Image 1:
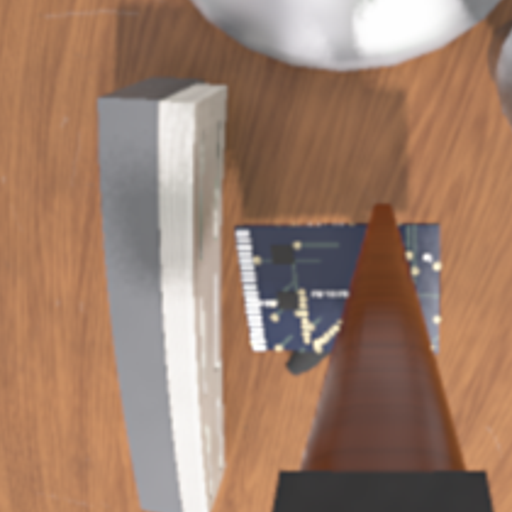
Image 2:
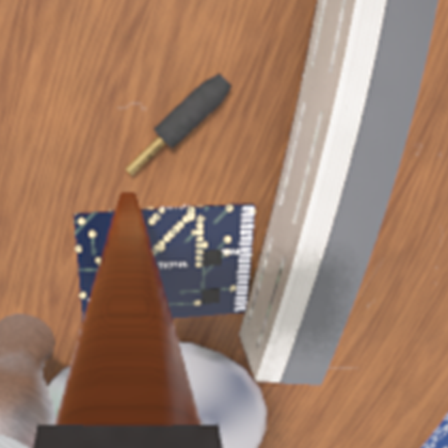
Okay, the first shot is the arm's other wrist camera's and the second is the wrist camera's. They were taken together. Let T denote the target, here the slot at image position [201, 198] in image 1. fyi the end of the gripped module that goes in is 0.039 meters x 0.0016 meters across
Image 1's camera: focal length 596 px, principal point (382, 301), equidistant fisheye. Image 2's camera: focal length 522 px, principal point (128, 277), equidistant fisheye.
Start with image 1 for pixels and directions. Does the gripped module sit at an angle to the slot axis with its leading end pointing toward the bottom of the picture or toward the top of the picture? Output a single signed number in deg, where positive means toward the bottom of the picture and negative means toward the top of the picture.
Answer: +7
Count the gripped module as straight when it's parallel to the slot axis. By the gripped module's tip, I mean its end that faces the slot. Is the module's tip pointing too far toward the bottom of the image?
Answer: Yes
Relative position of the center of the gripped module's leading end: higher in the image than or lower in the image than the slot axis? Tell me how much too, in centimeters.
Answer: 2.47 cm lower
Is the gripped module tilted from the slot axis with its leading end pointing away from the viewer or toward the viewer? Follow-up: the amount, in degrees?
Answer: 7° away
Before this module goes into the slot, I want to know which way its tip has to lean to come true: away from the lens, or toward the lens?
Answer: Toward the lens
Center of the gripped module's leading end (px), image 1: (244, 290)
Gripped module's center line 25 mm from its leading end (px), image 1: (329, 290)
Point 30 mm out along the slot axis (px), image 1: (302, 209)
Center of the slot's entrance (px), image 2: (270, 304)
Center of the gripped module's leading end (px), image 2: (250, 260)
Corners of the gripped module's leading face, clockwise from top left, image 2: (253, 203), (255, 205), (246, 312), (244, 309)
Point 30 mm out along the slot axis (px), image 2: (192, 296)
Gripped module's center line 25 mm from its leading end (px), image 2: (174, 265)
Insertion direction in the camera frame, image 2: [0.99, 0.10, 0.09]
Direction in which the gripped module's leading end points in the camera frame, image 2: [1.00, -0.07, 0.06]
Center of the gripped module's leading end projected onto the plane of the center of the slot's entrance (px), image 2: (295, 265)
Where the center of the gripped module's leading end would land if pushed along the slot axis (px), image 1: (189, 283)
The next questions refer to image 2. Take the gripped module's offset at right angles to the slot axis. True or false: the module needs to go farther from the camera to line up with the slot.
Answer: True
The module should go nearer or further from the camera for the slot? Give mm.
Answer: Further, 20.2 mm.
